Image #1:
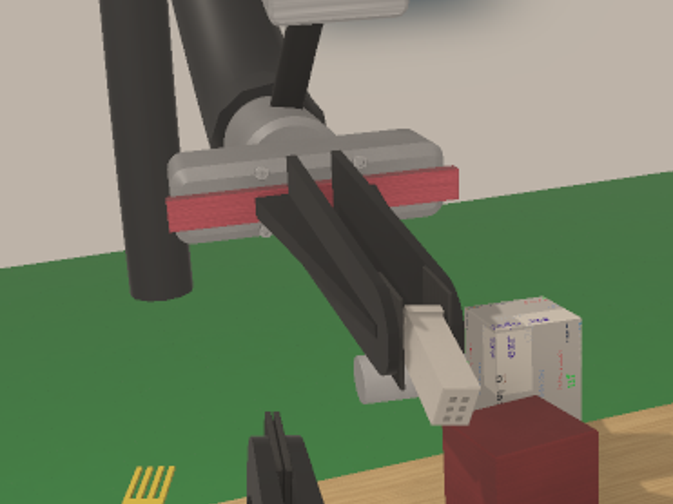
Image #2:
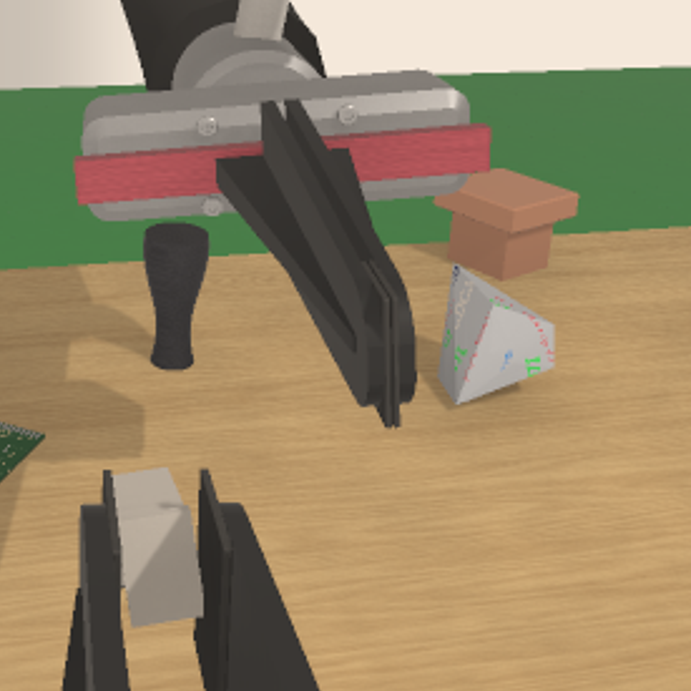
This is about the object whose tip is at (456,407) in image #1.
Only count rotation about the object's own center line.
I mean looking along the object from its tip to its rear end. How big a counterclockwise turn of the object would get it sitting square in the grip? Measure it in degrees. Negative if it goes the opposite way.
8
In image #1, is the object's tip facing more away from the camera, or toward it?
Toward
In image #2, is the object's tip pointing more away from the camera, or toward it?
Away
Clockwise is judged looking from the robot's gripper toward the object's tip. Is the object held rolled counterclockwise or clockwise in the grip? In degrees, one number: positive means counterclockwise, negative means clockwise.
8
